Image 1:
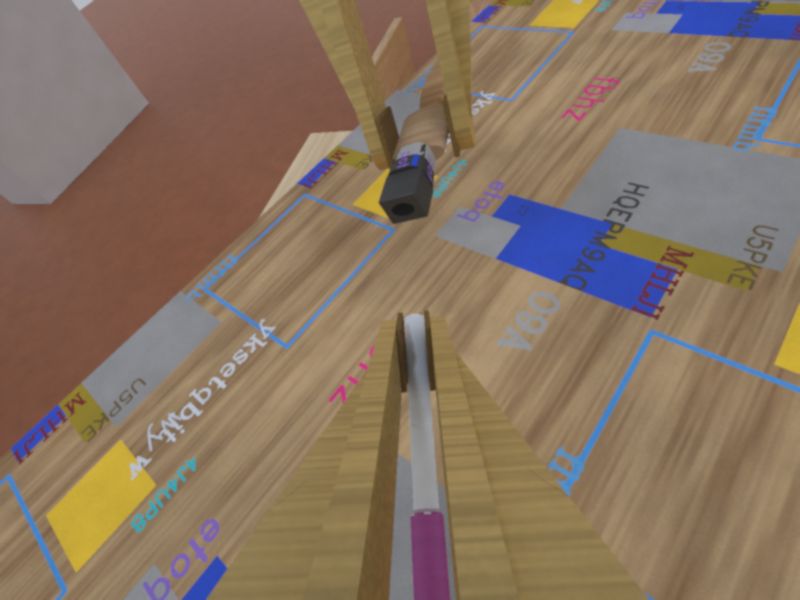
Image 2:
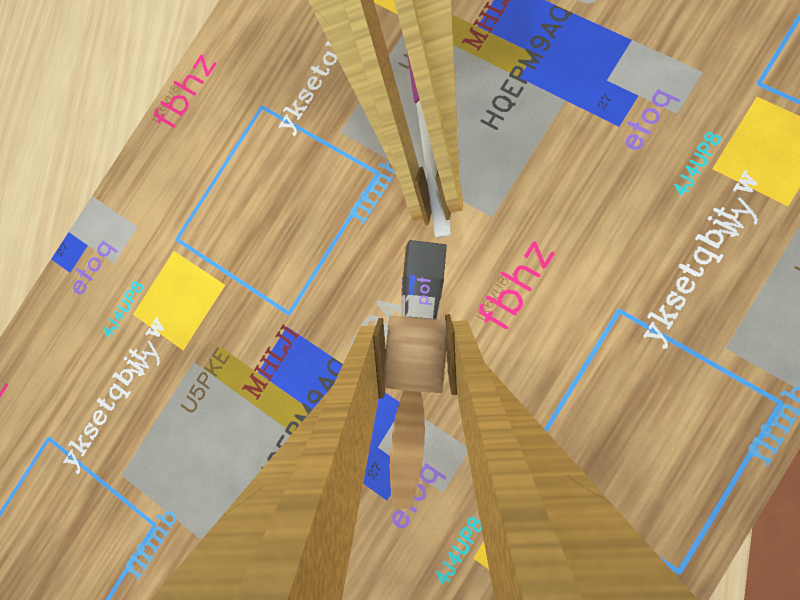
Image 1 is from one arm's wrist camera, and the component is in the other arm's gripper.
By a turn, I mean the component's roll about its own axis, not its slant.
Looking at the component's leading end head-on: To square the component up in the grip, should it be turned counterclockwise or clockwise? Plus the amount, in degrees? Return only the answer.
9 degrees clockwise
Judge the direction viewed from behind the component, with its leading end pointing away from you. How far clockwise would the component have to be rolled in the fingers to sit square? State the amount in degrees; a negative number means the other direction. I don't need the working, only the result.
-9
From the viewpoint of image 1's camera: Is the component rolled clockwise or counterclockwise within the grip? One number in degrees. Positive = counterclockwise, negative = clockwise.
9
